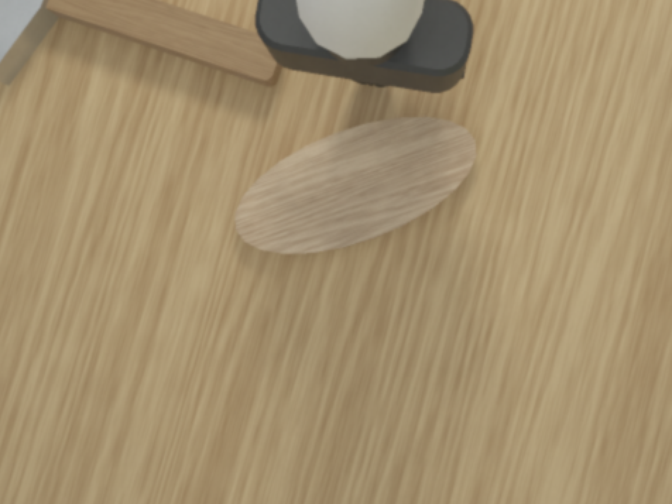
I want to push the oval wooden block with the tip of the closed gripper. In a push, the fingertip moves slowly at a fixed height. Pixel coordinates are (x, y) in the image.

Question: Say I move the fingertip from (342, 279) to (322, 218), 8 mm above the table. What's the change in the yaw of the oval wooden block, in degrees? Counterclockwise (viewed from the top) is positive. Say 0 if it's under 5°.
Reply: -18

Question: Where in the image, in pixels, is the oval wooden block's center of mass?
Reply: (356, 185)

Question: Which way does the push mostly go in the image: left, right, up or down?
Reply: up
